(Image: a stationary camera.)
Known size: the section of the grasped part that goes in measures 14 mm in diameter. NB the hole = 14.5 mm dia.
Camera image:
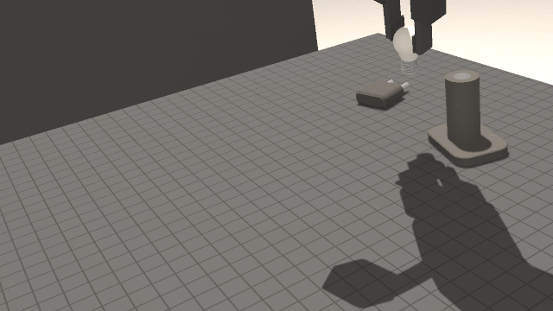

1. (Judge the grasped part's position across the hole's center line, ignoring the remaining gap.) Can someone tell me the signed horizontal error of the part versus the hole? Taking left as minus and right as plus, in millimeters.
-41 mm
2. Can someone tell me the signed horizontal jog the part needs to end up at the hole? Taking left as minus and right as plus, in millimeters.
+41 mm
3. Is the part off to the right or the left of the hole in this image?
The left
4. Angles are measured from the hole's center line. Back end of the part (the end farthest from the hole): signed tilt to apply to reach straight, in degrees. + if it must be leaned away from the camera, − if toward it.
21°
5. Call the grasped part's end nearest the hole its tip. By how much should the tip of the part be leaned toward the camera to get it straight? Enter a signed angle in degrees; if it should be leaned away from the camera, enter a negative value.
21°
